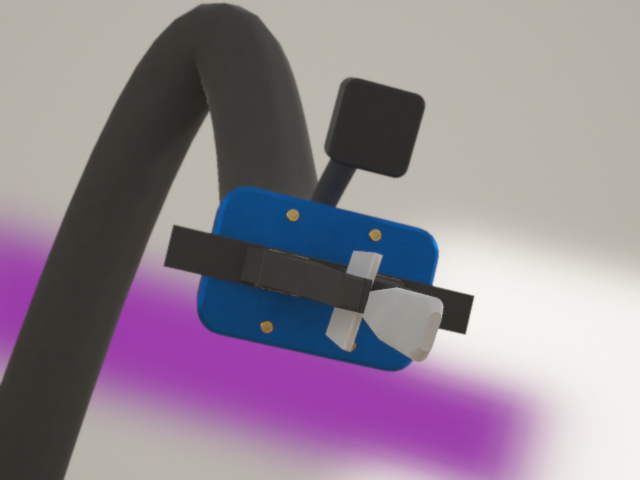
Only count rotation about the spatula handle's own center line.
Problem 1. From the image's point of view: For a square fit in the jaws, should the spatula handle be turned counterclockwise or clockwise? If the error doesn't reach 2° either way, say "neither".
Counterclockwise
